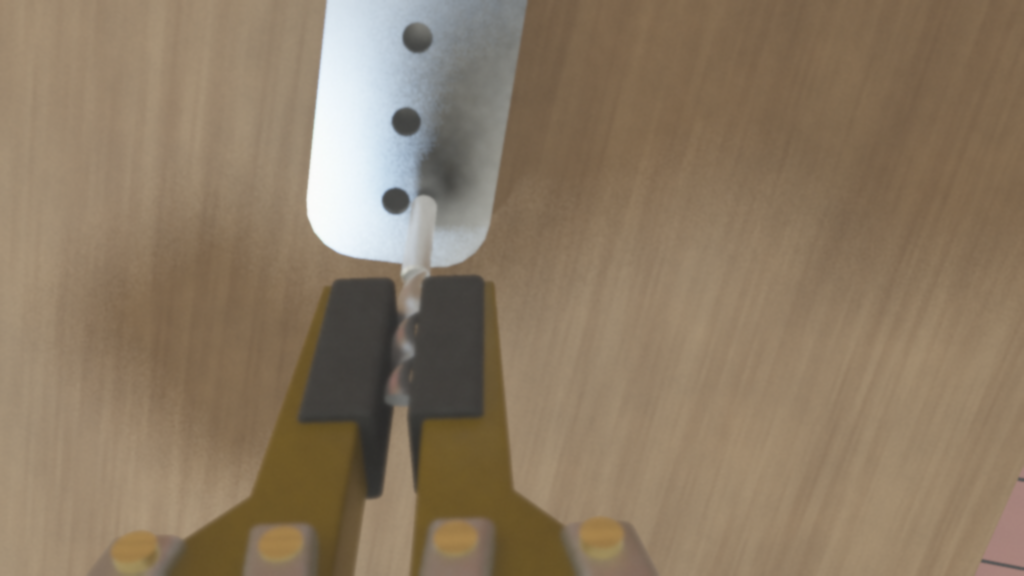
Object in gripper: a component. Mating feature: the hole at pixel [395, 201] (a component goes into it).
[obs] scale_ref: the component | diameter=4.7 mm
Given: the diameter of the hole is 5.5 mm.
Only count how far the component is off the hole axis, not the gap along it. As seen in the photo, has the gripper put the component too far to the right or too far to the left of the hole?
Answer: It has put it too far to the right.
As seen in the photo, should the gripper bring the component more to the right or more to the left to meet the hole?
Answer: It should bring it more to the left.
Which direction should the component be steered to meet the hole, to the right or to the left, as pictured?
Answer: It should be steered to the left.
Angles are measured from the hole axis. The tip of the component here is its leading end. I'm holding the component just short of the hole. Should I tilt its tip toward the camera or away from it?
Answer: Away from the camera.
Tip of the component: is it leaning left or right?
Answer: Right.
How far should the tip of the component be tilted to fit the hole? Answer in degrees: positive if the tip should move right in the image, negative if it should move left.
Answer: -2°
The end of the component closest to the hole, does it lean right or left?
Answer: It leans right.
